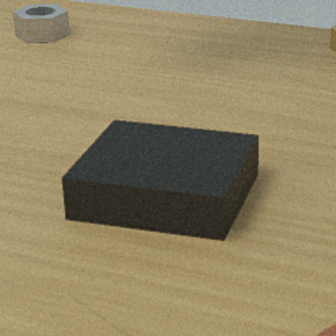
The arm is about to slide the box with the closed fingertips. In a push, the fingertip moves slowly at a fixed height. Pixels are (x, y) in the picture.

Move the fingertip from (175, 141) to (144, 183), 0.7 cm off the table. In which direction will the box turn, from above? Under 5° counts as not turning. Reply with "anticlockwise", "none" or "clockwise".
anticlockwise

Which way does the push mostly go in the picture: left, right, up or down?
down
